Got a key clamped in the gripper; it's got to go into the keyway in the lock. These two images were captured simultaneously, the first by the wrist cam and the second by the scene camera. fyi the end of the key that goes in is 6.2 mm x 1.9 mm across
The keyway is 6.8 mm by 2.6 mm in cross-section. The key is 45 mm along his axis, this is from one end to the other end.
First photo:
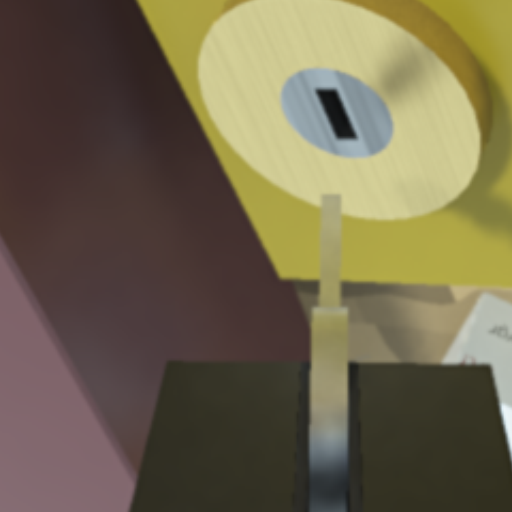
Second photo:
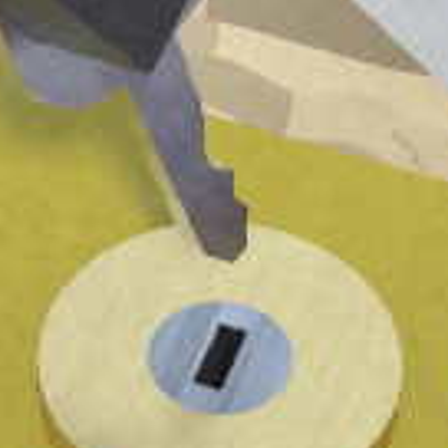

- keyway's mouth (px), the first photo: (336, 113)
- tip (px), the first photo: (331, 201)
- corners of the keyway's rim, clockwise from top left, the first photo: (314, 88), (336, 88), (358, 138), (336, 138)
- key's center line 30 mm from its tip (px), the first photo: (328, 427)
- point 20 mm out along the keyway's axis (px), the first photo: (262, 257)
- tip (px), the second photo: (231, 252)
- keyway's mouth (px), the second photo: (220, 357)
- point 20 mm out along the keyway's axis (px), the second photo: (228, 194)
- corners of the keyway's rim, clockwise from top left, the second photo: (219, 323), (248, 332), (221, 391), (191, 382)
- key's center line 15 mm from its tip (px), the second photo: (170, 118)
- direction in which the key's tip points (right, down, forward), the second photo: [0.33, 0.72, 0.62]
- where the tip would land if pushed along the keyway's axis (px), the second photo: (228, 316)
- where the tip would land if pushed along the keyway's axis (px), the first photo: (358, 146)

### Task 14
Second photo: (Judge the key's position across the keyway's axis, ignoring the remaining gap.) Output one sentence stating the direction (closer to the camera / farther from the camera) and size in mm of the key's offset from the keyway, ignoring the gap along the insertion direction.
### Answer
The key is 4.5 mm farther from the camera.

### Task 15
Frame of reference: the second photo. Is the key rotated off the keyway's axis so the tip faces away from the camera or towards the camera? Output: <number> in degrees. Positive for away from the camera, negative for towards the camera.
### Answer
-6

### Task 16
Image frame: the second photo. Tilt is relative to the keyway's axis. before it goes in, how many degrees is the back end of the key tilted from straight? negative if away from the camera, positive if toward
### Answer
-6°

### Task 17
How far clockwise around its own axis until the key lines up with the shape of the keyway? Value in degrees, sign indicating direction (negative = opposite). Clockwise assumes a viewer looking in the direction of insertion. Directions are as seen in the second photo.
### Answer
-19

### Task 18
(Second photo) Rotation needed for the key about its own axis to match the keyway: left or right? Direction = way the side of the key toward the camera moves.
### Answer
right

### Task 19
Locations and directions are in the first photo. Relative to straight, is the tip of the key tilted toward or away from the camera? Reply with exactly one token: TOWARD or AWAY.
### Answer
AWAY
